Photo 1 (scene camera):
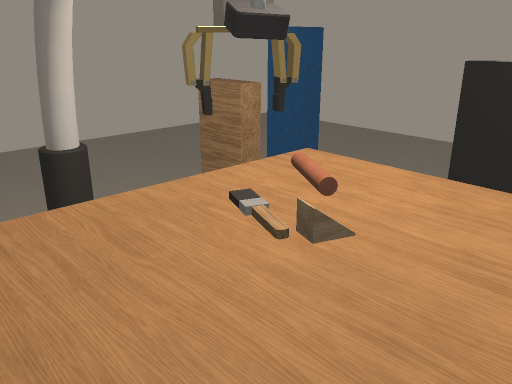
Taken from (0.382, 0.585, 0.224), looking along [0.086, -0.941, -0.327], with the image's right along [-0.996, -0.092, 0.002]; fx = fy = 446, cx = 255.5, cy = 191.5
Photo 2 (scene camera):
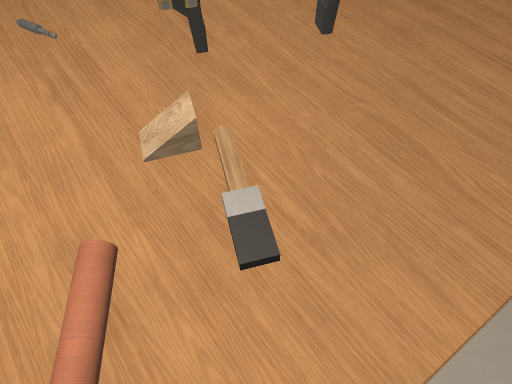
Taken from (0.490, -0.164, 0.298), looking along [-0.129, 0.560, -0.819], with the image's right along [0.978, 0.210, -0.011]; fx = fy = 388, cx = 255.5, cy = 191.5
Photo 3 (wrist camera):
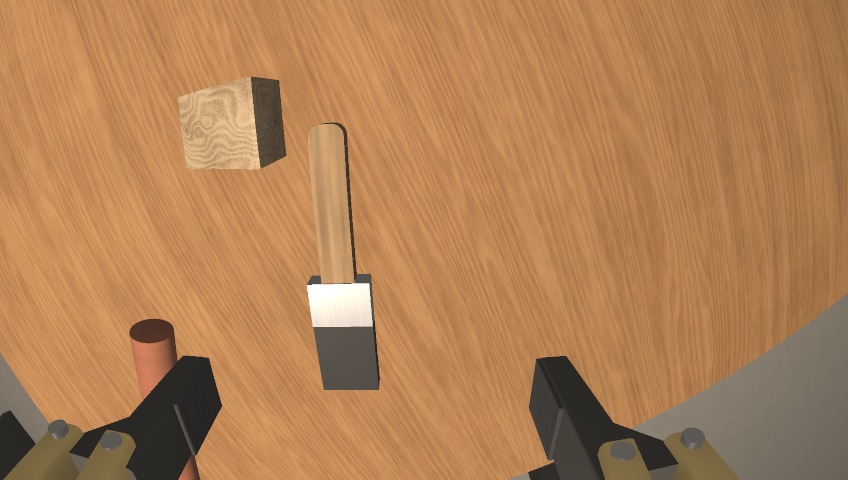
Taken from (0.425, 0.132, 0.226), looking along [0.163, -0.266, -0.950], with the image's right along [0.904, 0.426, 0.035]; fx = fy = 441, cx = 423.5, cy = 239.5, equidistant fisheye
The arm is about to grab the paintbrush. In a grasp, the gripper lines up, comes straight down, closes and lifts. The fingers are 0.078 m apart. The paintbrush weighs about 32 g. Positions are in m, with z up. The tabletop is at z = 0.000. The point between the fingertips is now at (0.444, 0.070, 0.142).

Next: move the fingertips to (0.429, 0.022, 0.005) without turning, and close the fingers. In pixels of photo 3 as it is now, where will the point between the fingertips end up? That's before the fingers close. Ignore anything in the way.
(330, 290)

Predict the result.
It's held firmly, and lifts cleanly.

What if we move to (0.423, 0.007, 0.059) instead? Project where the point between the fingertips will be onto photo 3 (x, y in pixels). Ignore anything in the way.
(290, 359)

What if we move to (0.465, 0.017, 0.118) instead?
(376, 472)

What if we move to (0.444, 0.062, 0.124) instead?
(363, 369)

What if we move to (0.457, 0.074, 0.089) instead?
(421, 299)
